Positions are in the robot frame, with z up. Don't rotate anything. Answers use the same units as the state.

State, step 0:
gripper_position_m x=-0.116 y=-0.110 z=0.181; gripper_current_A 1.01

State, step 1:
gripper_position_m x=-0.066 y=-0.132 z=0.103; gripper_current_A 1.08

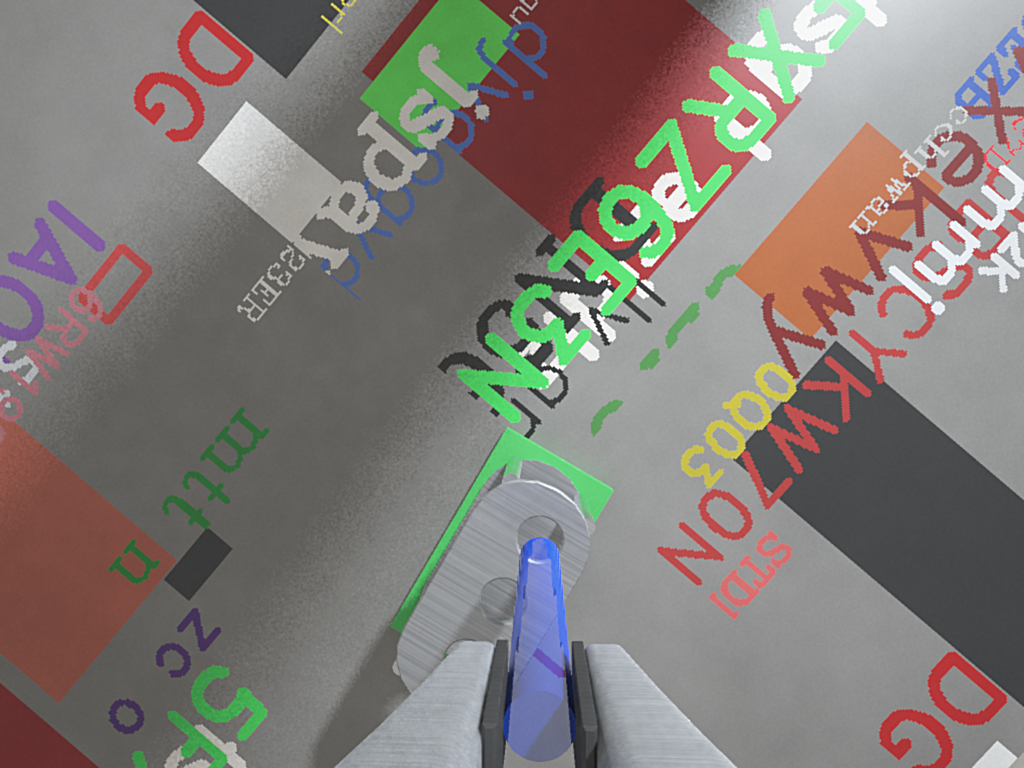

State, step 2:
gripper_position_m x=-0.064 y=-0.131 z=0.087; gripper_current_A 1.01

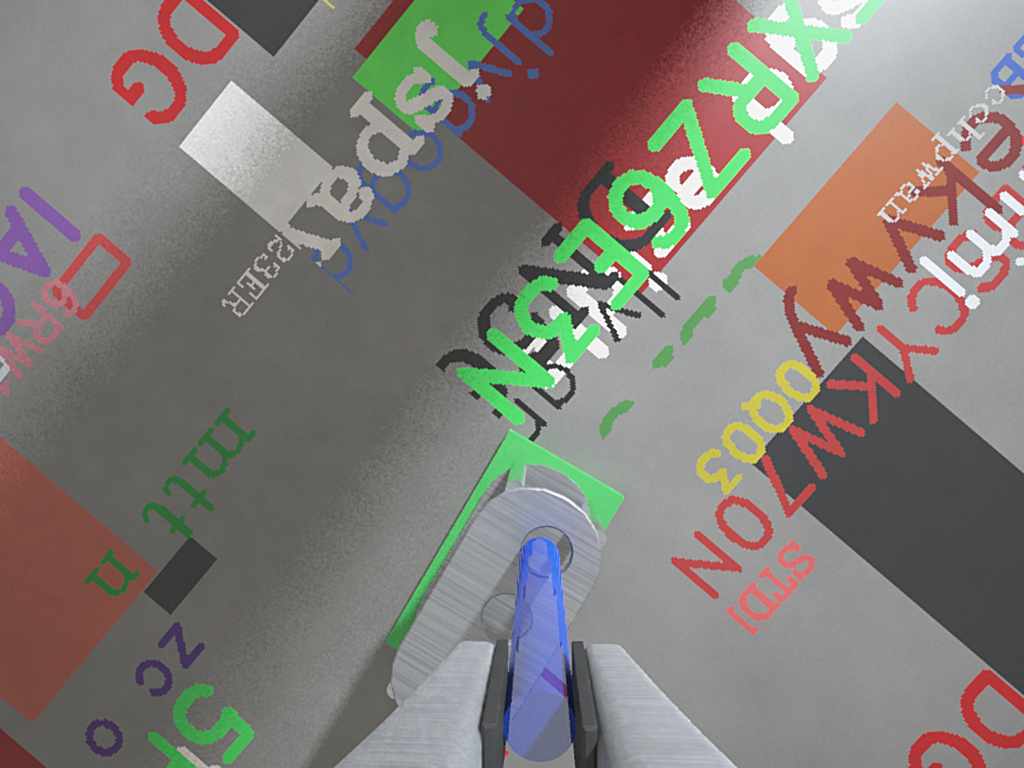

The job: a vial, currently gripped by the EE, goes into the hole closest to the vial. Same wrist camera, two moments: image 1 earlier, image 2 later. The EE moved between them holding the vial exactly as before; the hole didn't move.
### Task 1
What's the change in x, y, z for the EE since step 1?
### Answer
x=0.002 y=0.001 z=-0.016
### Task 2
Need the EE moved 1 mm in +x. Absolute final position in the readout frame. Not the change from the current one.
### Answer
x=-0.063 y=-0.131 z=0.087
